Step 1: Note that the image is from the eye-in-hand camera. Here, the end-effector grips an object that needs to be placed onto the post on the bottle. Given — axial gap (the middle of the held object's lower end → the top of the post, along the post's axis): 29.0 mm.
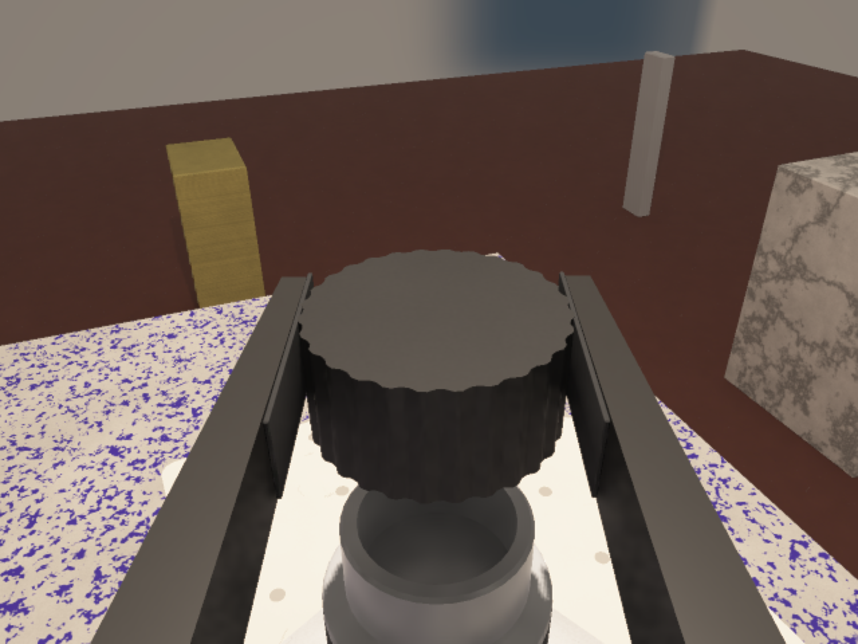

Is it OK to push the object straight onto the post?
Yes. It's lined up and straight, so guide it straight on.
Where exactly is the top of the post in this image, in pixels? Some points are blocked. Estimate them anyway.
[437, 517]
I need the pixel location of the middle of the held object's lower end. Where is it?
[436, 410]
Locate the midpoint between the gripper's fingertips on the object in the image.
[436, 306]
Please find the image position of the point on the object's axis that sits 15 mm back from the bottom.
[436, 344]
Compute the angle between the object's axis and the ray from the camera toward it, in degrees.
51°
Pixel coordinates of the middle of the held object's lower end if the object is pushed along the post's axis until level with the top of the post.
[436, 518]
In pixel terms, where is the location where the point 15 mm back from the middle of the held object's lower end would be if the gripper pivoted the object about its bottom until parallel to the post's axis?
[436, 344]
